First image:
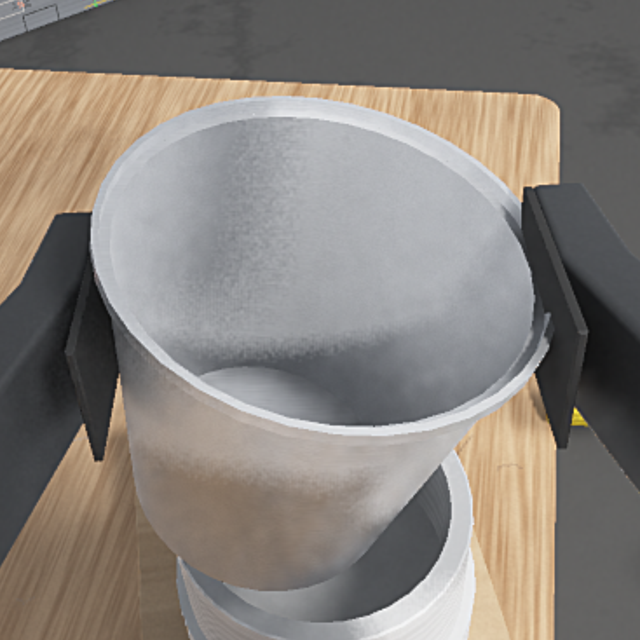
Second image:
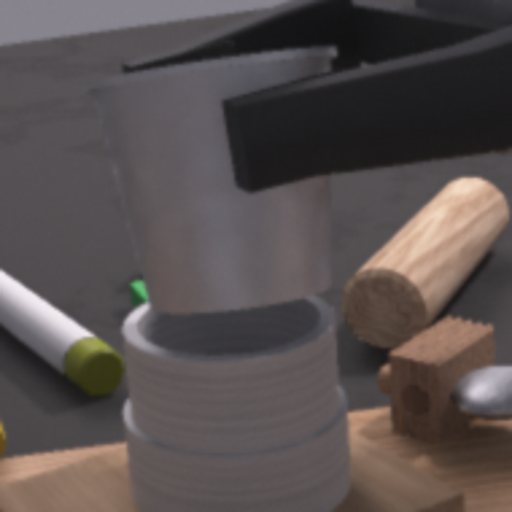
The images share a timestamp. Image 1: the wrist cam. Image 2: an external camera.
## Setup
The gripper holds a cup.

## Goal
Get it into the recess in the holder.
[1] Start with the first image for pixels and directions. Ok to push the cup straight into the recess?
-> No. Swing the cup's top 13 degrees left and 3 degrees to the far side, pivoting on its bottom. Shift the cup 9 mm right and 1 mm to the near side. Then push it straight in.
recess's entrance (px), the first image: [317, 496]
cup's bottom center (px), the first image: [261, 467]
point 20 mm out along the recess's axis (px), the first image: [312, 429]
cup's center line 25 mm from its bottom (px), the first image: [285, 381]
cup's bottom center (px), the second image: [240, 296]
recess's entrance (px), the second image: [227, 319]
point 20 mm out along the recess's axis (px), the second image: [222, 244]
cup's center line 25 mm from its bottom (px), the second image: [226, 194]
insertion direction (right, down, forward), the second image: [0.10, 0.96, 0.27]
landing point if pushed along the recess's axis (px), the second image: [242, 331]
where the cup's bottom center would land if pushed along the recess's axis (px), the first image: [265, 496]
